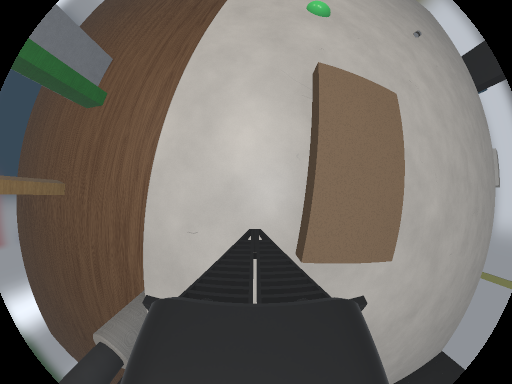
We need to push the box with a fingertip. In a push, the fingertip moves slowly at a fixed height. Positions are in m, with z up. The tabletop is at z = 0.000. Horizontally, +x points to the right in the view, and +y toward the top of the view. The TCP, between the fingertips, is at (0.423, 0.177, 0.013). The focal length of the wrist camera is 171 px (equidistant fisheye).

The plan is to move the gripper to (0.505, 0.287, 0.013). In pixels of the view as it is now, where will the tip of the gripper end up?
(345, 105)

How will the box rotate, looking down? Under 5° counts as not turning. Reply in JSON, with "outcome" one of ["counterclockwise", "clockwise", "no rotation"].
{"outcome": "clockwise"}

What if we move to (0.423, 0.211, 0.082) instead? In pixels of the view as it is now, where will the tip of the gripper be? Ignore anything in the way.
(254, 178)
